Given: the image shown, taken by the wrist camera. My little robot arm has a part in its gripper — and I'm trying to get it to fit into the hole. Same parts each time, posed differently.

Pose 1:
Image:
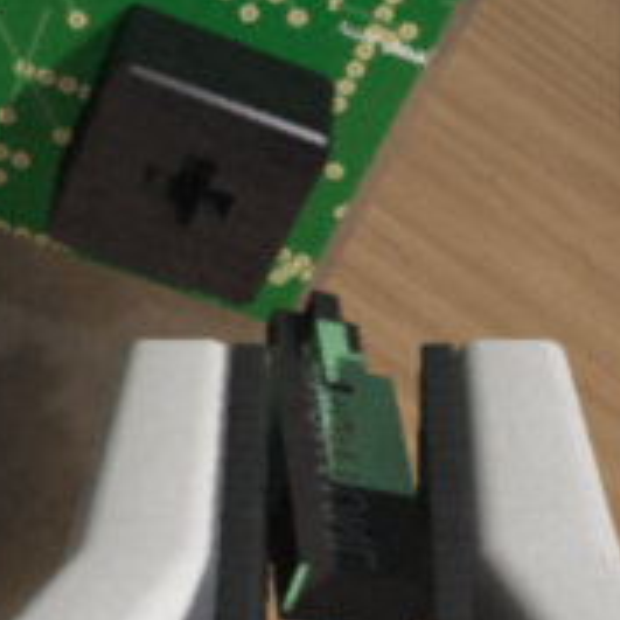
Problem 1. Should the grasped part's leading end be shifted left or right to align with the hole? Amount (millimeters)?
10.3 mm left
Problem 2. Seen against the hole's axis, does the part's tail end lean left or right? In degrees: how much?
7° right
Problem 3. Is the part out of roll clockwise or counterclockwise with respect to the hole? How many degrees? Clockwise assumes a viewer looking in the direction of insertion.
6° counterclockwise

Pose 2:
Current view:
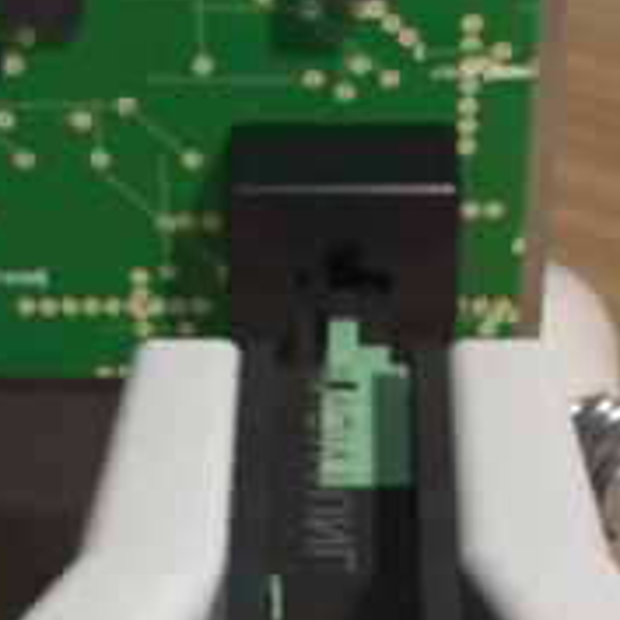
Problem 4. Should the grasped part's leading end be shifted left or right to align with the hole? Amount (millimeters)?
0.0 mm
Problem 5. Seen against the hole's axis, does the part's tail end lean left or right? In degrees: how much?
0°
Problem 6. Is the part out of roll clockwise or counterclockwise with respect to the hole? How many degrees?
0°

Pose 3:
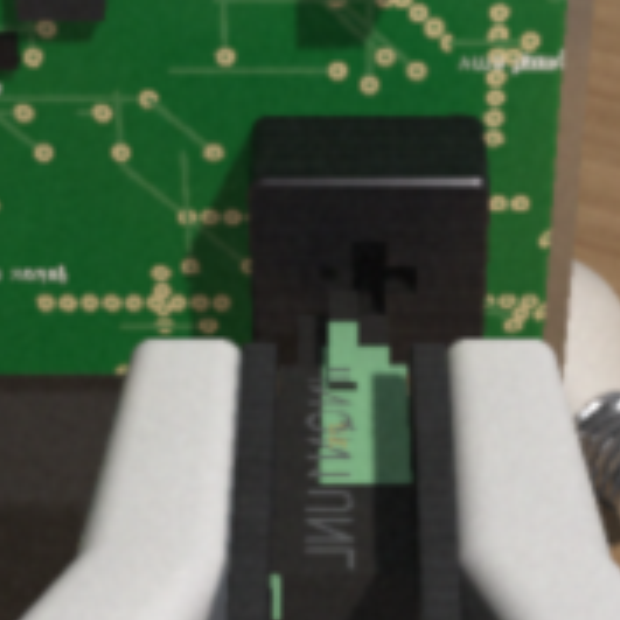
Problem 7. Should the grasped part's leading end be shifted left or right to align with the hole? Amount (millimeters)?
2.0 mm right
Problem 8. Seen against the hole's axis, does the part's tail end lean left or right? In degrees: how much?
0°
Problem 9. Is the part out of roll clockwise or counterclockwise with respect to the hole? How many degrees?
0°
